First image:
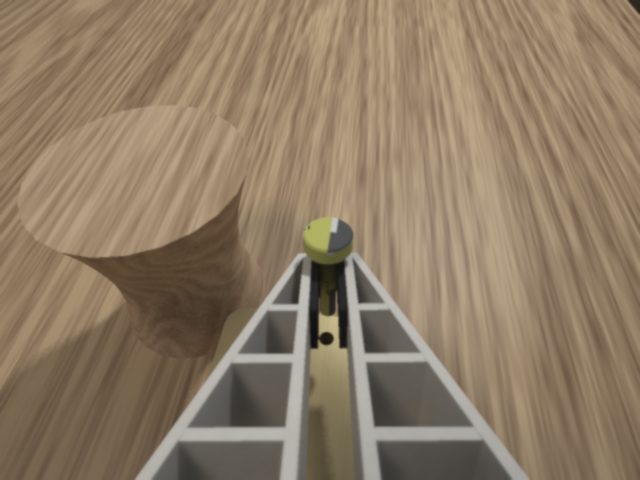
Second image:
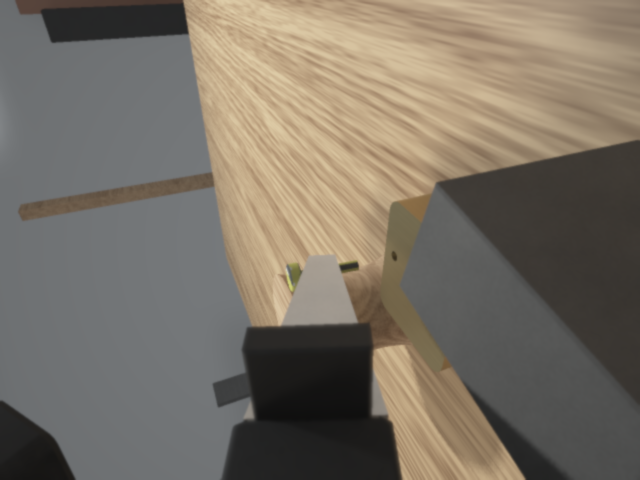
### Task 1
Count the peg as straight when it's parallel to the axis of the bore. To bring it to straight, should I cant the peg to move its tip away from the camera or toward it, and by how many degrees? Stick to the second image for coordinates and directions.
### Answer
Tip away from the camera, 4.8°

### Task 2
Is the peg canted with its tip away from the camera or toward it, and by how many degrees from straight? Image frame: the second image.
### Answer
Tip toward the camera, 4.8°

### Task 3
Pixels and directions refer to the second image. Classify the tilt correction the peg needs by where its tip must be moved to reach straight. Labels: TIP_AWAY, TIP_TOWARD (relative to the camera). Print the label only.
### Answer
TIP_AWAY

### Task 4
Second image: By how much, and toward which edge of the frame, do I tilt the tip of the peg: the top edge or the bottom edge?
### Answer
4.0° toward the top edge
